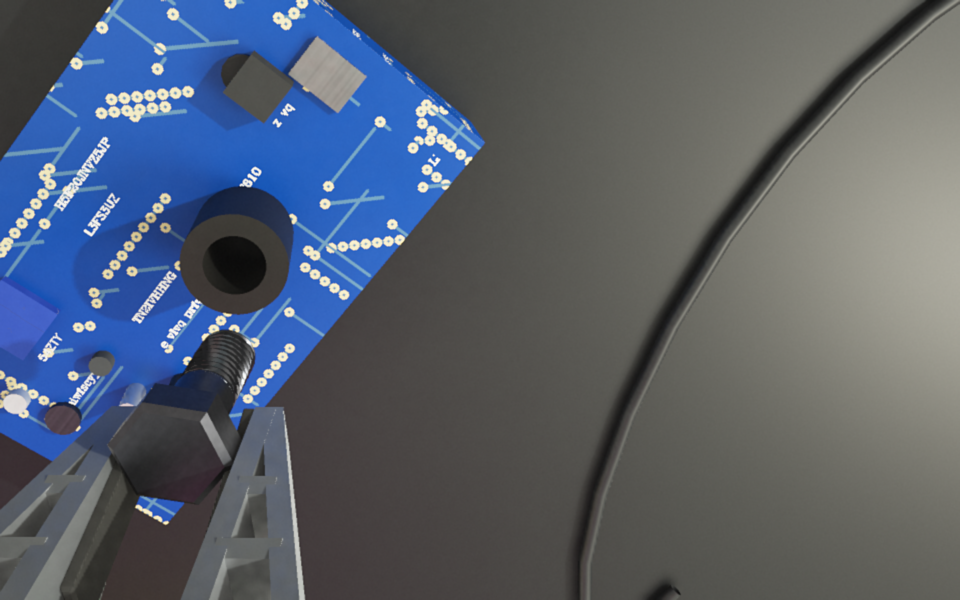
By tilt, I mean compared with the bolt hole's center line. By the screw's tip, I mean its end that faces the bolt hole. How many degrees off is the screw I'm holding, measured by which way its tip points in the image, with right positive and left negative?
7.1°
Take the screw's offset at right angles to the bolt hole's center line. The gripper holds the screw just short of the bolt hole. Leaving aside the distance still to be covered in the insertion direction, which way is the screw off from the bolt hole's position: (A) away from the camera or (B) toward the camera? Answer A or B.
A
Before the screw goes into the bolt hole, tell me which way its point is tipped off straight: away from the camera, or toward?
Toward
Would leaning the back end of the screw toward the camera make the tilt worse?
No
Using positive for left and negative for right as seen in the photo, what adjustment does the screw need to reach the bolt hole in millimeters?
+2.6 mm
